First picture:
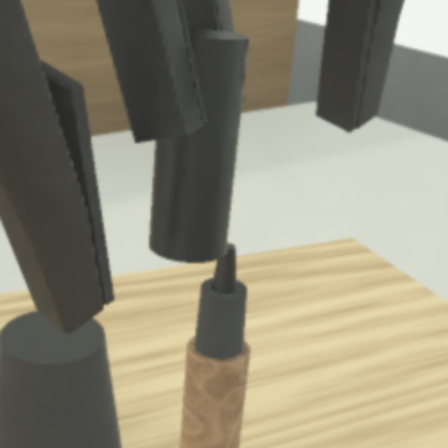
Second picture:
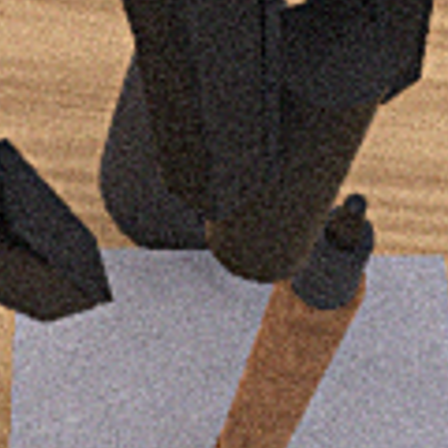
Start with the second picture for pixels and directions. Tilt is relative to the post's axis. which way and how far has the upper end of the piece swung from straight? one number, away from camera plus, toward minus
+4°
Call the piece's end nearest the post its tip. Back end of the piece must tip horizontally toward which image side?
Left
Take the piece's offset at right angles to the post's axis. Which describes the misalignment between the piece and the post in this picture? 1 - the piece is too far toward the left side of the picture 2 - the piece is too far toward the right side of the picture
1
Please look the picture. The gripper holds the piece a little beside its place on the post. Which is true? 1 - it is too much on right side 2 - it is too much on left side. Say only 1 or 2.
2
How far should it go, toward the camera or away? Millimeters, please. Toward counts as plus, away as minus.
-15.0 mm
